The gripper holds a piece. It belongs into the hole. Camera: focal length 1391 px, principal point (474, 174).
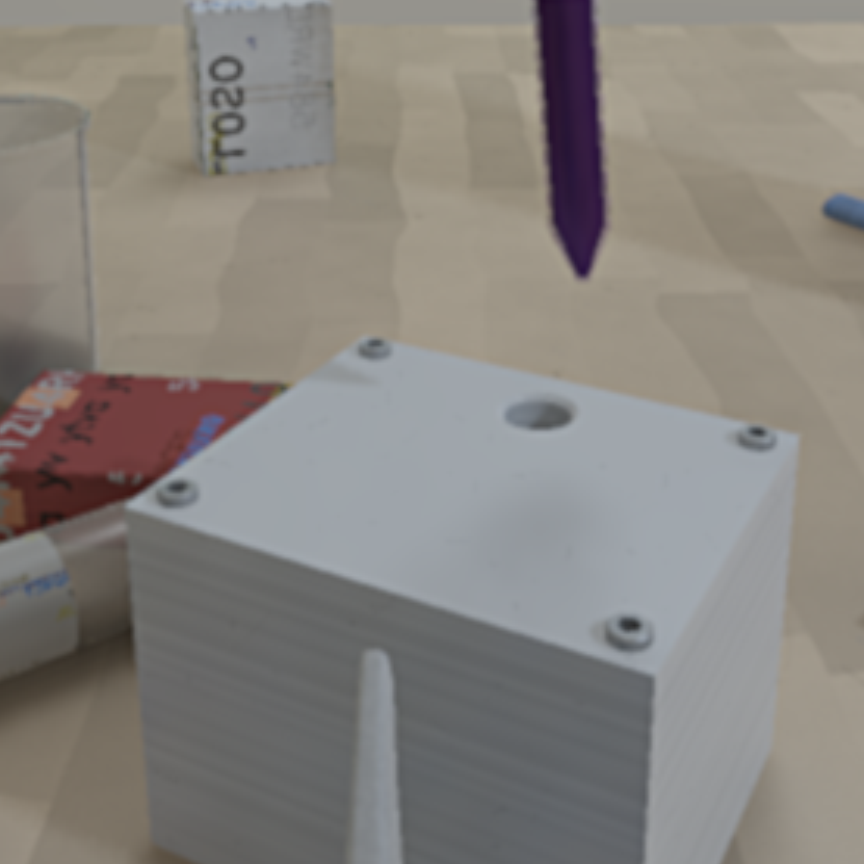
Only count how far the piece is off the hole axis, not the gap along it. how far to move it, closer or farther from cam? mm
farther, 7 mm

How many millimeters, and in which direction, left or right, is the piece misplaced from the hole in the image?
7 mm, right

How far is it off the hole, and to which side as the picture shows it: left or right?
7 mm to the right

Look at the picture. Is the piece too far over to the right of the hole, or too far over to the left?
right

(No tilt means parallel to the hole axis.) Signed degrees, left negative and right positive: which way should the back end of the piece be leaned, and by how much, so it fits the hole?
+5°

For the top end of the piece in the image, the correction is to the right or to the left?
right

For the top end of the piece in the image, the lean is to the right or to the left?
left
